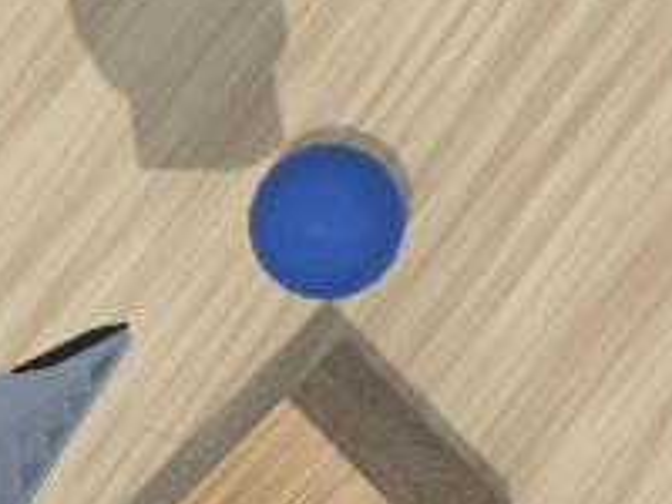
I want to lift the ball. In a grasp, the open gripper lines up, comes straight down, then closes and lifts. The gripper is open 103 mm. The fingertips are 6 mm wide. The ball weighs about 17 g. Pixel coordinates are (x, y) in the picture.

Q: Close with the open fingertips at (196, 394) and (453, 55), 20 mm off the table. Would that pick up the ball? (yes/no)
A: yes
